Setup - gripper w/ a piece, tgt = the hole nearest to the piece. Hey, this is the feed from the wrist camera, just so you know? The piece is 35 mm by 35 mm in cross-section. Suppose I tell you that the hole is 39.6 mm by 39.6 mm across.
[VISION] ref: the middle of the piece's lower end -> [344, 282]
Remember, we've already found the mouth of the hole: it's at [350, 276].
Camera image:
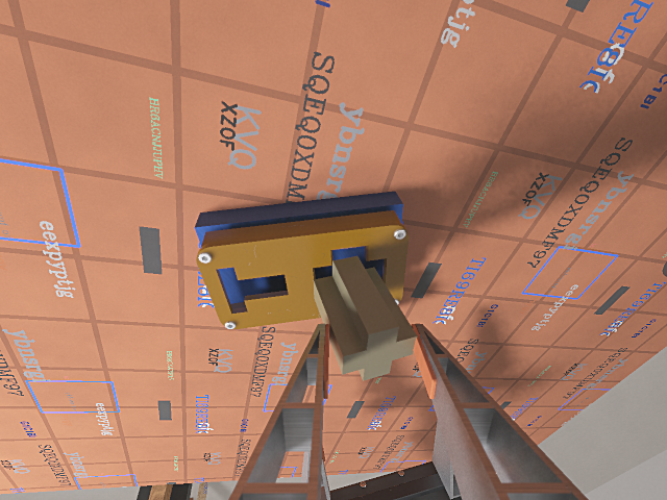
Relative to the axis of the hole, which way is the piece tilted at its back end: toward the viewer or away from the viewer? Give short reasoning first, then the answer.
Leading end at [344, 282]
30 mm back along its center line: [364, 323]
If it were straight, that would be at [354, 324]
The difference has a component of 2.1 px away from the viewer
At about 1.32 px/mm, that's 2.1 / 1.32 = 1.6 mm
Its back end leans asin(1.6 / 30) = 3° that way, so its leading end points toward the viewer
=> Away
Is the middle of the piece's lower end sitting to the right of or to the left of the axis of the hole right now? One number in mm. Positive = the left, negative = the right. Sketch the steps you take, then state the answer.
Leading end at [344, 282], hole at [350, 276]
Gap along the axis ≈ 4.8 mm
Pushed straight in, it lands at [342, 276]
Its miss has a component of 7.3 px to the left
Scale that way ≈ 1.76 px/mm
Offset = 7.3 / 1.76 = 4.1 mm
=> 4.1
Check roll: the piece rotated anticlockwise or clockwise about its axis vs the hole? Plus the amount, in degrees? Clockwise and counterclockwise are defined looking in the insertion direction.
Clockwise, 3°
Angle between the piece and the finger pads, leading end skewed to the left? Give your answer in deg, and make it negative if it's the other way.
18
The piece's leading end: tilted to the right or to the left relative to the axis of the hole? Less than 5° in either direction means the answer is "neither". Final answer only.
Left
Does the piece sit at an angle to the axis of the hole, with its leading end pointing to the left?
Yes
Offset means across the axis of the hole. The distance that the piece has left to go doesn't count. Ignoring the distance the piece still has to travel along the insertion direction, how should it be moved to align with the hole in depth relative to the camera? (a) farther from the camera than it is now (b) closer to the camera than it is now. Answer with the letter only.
a
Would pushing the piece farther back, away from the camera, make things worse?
No
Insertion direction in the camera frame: [-0.13, -0.60, 0.79]
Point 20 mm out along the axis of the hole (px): [357, 302]
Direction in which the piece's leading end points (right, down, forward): [-0.30, -0.59, 0.75]
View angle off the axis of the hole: 43°
